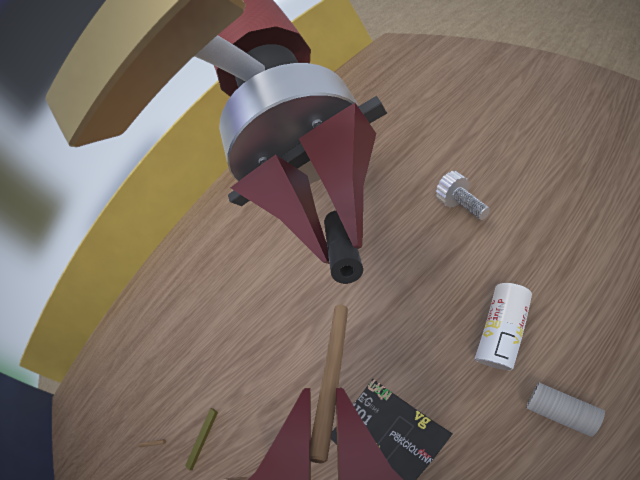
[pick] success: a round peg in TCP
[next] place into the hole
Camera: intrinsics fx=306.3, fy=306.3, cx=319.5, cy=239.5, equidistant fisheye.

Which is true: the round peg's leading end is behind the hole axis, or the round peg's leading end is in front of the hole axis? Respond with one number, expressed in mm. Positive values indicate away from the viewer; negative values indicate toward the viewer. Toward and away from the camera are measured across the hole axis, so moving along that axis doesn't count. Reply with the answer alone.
9
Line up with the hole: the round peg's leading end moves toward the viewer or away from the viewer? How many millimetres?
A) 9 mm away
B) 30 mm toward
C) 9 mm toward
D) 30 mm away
C
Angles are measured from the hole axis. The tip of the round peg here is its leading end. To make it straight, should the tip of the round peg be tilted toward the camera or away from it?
The tip should be tilted 3° toward the camera.
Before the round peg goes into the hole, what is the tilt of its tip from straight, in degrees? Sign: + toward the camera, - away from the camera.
-3°
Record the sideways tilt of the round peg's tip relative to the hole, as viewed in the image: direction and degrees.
Right, 12°
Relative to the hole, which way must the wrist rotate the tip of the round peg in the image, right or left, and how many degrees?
Left, 12 degrees
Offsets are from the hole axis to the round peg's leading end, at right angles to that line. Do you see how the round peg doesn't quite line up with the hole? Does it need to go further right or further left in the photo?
It needs to go further right.
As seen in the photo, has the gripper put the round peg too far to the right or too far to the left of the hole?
It has put it too far to the left.
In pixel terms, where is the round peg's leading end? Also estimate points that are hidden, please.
(341, 308)
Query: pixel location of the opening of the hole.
(347, 271)
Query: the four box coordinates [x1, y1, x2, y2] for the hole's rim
[340, 265, 354, 276]
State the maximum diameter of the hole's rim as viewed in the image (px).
14 px
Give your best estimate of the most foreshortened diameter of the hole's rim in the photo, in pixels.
11 px
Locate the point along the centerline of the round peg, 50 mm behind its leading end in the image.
(323, 421)
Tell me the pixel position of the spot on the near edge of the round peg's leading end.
(340, 304)
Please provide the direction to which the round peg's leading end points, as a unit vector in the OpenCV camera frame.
[0.15, -0.53, 0.84]
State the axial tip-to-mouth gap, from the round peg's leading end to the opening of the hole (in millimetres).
12 mm
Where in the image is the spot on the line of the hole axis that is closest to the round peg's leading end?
(350, 290)
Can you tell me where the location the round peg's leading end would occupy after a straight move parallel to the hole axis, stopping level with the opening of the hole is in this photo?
(338, 288)
